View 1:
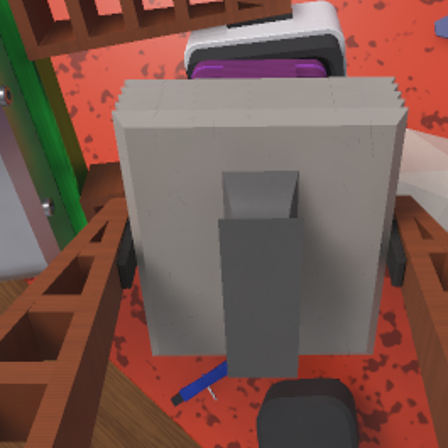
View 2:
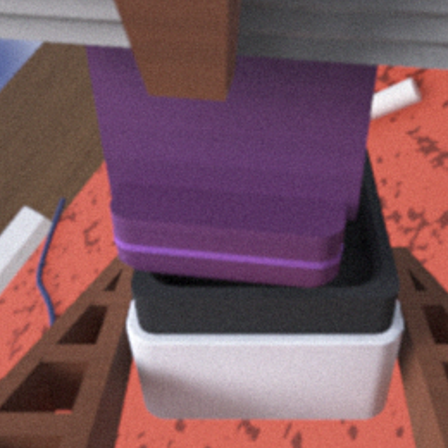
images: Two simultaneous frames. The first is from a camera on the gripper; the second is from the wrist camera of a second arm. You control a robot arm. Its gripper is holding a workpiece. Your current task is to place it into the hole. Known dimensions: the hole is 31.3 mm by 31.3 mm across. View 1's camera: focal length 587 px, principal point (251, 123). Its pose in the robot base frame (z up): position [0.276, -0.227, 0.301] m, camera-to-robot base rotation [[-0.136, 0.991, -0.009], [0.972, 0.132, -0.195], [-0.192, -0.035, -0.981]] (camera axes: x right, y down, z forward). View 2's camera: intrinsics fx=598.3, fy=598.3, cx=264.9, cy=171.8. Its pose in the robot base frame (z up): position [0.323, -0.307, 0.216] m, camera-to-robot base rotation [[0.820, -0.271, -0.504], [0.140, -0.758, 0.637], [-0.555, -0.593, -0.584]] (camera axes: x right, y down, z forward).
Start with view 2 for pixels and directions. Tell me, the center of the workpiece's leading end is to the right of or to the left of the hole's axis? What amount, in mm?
left, 3.9 mm
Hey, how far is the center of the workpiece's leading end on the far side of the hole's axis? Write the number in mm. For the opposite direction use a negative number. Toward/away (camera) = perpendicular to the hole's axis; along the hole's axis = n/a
-2.3
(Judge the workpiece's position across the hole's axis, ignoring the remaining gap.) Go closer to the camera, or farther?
Farther.
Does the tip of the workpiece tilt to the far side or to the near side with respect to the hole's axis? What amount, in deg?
0 degrees
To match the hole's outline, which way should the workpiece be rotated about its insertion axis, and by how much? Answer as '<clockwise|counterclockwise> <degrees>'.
counterclockwise 7
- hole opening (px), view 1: (271, 122)
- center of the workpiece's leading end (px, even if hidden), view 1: (259, 113)
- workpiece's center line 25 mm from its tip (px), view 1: (260, 176)
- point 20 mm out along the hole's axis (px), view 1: (272, 169)
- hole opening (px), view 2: (265, 207)
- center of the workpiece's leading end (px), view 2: (240, 210)
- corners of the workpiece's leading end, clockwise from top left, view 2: (170, 149), (336, 163), (331, 290), (119, 268)
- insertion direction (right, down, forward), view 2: [0.00, 0.80, 0.61]
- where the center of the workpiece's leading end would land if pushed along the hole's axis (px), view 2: (240, 217)
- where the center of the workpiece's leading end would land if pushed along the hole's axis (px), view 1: (259, 110)
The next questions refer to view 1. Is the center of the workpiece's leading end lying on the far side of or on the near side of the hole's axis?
near side
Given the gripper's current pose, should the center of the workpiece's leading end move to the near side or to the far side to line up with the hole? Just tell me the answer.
far side
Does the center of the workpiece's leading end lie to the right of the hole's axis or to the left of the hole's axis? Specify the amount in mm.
left, 2.9 mm
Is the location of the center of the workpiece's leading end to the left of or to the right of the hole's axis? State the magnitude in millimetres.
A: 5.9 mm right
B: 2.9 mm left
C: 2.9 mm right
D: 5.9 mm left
B
